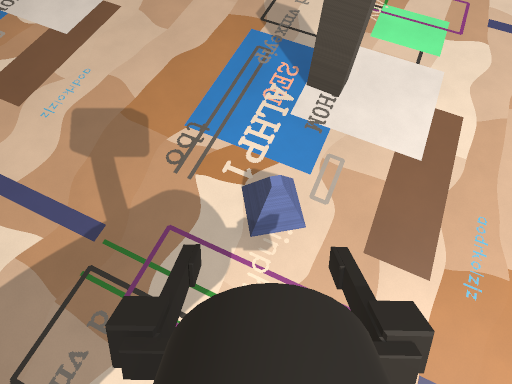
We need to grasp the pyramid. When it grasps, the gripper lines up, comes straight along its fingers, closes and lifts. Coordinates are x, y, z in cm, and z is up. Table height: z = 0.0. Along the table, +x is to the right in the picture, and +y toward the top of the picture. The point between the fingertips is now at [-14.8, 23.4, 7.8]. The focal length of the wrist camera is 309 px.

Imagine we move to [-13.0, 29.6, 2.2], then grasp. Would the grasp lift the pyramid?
Yes
